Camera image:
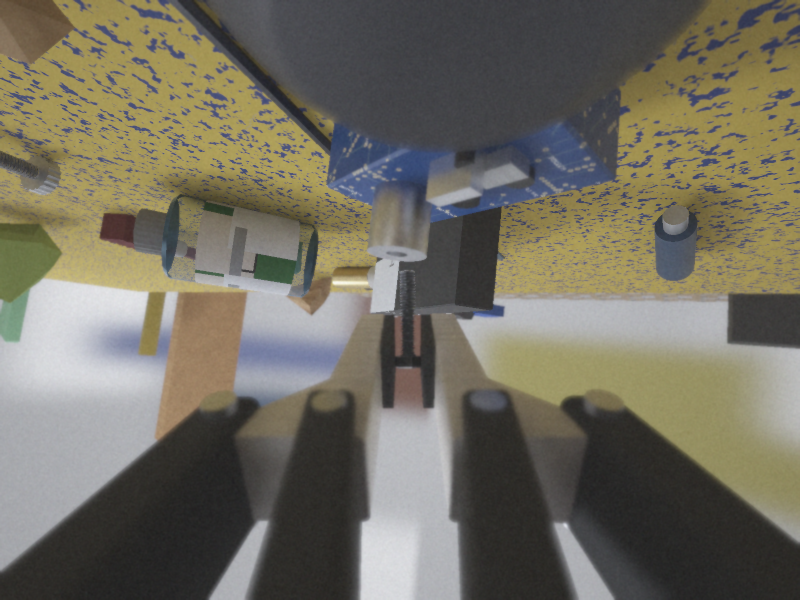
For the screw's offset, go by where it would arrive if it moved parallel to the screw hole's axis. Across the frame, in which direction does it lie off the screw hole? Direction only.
right

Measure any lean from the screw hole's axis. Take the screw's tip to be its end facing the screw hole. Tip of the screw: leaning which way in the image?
Left
